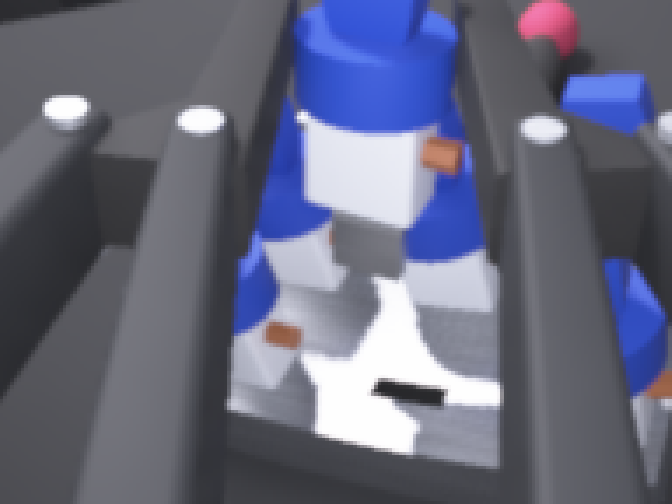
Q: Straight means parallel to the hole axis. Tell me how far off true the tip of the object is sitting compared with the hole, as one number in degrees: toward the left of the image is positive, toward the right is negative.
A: 15°

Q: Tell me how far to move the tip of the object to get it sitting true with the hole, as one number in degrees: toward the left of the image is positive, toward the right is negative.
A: -15°

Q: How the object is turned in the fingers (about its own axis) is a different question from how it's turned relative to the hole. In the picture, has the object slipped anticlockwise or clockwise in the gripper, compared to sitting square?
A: clockwise

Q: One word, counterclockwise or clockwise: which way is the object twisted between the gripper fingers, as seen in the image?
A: clockwise

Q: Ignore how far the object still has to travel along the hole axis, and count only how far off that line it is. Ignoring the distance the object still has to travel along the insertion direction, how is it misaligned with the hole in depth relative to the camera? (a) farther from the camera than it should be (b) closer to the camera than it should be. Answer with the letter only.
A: a

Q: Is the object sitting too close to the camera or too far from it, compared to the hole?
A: Too far

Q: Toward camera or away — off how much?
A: 10 mm away from the camera.
